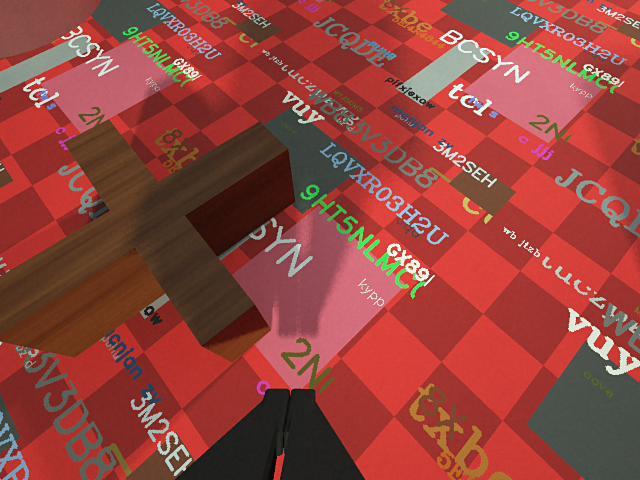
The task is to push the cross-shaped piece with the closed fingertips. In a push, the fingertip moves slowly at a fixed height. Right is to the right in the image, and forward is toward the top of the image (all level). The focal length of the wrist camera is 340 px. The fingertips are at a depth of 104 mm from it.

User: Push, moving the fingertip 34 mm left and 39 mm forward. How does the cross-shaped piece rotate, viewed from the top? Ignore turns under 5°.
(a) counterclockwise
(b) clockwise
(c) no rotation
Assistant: c

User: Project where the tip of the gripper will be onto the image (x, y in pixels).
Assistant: [201, 279]

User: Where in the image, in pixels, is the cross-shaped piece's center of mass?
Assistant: [168, 237]

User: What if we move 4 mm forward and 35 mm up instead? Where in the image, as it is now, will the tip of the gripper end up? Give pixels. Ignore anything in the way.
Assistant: [278, 373]
